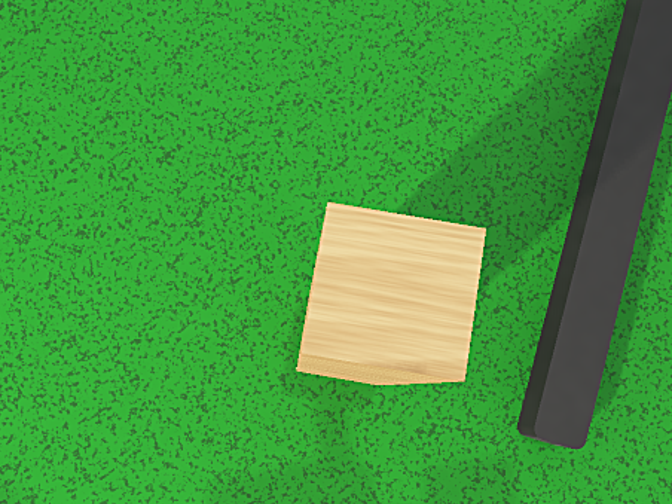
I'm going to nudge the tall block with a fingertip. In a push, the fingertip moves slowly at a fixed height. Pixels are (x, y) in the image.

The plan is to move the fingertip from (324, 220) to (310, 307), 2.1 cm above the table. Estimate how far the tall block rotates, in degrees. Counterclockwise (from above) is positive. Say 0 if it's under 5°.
29
